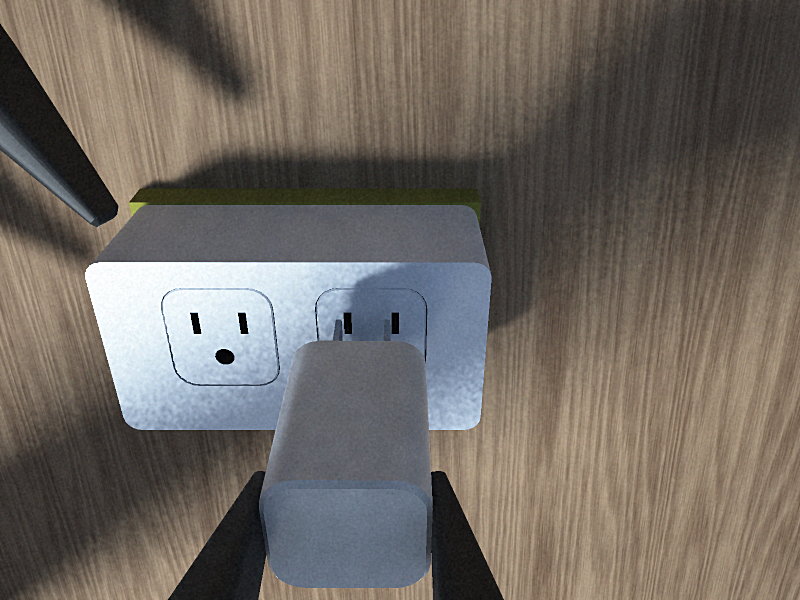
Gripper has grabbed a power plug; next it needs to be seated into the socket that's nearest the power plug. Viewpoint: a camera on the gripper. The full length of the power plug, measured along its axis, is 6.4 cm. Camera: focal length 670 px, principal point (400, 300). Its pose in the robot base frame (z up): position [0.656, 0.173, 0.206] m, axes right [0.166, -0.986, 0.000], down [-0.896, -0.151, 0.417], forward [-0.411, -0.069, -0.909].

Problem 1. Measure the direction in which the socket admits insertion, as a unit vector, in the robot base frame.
[0.10, 0.02, -0.99]
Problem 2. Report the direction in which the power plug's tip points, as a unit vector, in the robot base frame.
[0.12, 0.02, -0.99]
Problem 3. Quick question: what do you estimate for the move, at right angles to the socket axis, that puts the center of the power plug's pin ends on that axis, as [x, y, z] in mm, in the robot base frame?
[0.3, -2.0, 0.0]
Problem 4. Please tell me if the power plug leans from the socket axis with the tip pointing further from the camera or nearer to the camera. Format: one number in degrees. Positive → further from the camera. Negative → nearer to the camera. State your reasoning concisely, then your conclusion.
If it were straight, the power plug would be seen about 35° from end-on
It's seen about 36° from end-on
Its tail end leans 36 - 35 = 1° further from the camera, so its tip points nearer to the camera
Answer: -1
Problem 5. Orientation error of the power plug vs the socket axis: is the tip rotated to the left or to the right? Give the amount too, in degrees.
0°
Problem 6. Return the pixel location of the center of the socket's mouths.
(371, 339)
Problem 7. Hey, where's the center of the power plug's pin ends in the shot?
(364, 344)
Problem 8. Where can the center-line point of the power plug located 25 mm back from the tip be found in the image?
(358, 405)
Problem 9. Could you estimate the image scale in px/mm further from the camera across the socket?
3.1
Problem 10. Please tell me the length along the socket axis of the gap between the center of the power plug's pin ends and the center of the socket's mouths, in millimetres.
2.5
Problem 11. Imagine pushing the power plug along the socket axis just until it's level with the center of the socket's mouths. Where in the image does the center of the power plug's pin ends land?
(364, 339)
